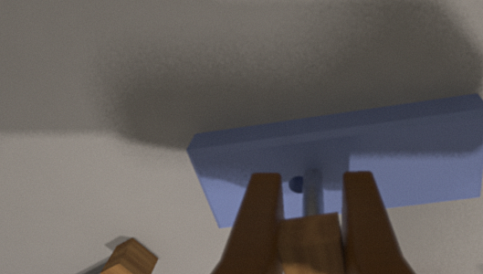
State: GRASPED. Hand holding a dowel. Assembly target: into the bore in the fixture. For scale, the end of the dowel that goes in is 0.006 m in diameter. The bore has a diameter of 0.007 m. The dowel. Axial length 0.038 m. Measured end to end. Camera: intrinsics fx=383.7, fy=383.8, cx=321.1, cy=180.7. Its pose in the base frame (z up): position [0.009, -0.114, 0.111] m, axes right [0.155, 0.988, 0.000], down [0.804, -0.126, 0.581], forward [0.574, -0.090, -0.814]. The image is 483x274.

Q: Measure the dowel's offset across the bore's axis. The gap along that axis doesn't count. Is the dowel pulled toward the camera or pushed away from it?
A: pulled
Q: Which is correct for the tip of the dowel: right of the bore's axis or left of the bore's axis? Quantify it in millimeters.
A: right, 4.1 mm
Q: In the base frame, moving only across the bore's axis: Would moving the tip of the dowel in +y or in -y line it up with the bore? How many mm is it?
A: -y, 5.1 mm
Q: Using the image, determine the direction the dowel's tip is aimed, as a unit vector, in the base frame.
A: [0.03, -0.03, -1.00]
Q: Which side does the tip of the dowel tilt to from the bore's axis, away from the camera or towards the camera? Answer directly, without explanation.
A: away
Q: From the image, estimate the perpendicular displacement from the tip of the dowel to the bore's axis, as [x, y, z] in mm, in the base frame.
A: [3.7, -5.1, 0.0]
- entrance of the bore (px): (299, 184)
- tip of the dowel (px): (313, 176)
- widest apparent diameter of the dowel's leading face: 20 px
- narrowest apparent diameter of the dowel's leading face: 16 px
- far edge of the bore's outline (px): (298, 193)
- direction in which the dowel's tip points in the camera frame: [-0.02, -0.55, 0.83]
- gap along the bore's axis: 1.8 mm
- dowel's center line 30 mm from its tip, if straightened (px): (310, 247)
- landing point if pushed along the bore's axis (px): (313, 173)
